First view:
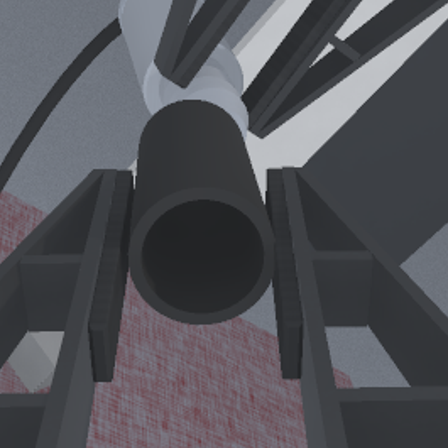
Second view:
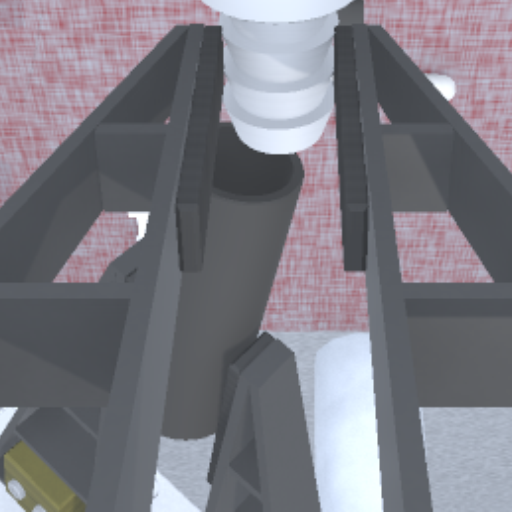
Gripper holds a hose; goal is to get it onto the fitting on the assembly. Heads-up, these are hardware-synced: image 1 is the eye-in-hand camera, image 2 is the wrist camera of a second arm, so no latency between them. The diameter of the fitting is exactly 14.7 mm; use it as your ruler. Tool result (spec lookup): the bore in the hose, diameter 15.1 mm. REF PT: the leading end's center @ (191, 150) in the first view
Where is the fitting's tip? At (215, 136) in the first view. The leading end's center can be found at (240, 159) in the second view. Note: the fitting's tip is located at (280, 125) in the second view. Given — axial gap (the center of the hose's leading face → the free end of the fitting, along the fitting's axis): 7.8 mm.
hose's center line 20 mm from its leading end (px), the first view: (195, 187)
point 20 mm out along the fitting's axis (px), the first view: (239, 190)
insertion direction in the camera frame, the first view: [-0.21, -0.47, 0.86]
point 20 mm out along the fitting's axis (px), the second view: (281, 235)
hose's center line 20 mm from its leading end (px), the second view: (212, 267)
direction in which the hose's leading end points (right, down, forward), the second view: [0.23, -0.84, -0.49]
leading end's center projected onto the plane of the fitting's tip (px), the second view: (238, 115)
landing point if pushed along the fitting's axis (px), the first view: (184, 130)

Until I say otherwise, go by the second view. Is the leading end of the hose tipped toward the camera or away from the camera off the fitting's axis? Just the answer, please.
away

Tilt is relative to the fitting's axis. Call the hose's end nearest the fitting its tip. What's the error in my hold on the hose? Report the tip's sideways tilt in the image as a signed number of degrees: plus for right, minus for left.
13.4°

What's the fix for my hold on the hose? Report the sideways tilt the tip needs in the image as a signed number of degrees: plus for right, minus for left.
-13.4°

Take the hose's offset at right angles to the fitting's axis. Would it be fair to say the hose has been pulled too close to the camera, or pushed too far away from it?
pushed

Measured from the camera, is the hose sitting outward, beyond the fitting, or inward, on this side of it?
Outward

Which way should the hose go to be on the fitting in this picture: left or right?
right

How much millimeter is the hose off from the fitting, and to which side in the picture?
5.5 mm to the left

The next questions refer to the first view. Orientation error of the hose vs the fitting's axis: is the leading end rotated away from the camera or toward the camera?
away

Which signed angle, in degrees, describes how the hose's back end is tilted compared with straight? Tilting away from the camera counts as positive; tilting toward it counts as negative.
-13.3°
